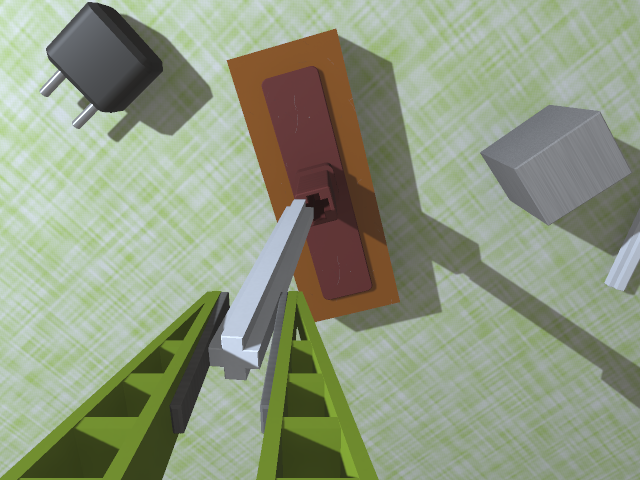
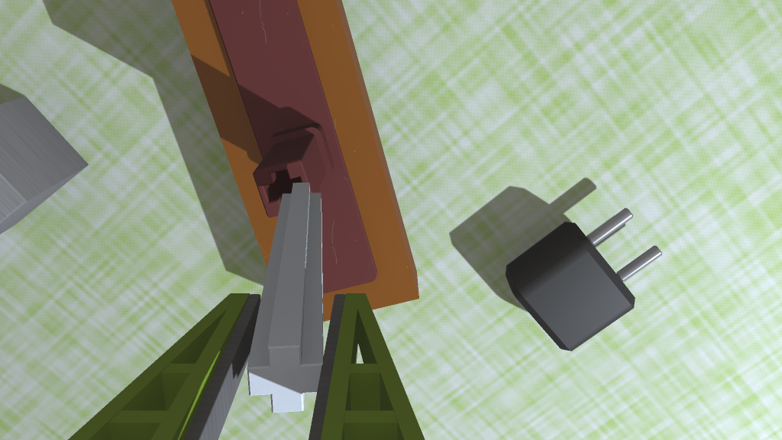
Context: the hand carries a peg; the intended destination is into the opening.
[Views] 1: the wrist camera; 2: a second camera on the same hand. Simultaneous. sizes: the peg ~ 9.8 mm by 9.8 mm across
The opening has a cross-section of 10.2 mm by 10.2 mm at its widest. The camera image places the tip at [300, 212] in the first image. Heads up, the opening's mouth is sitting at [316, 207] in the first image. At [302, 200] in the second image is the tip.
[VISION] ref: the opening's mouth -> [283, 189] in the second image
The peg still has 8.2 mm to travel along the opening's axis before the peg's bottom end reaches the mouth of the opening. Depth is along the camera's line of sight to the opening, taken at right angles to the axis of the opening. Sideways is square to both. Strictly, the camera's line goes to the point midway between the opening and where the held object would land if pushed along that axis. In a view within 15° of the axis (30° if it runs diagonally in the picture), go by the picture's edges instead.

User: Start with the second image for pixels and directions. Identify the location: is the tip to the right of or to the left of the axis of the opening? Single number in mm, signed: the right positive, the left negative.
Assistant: 5.6
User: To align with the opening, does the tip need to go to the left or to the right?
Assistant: Left
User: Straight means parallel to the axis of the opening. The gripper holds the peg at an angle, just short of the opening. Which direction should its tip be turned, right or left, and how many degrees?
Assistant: Right, 4 degrees
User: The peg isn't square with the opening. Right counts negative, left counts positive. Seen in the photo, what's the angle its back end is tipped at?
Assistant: -4°
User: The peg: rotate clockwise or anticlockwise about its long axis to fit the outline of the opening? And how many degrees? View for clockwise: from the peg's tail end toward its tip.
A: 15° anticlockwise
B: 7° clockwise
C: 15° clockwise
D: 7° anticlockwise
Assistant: A
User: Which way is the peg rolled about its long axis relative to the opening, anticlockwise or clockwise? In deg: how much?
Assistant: 15° clockwise
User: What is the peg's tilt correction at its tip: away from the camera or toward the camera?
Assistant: The tip needs 5° toward the camera.
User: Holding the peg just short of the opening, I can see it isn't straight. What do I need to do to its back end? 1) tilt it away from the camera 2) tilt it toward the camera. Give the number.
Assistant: 1
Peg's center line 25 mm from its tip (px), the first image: [288, 237]
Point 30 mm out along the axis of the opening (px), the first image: [315, 232]
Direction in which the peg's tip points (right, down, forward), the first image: [0.10, -0.37, 0.92]
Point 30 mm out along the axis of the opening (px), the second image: [263, 228]
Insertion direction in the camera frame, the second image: [0.00, -0.33, 0.94]
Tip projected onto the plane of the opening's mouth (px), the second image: [306, 191]
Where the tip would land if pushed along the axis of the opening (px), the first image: [301, 206]
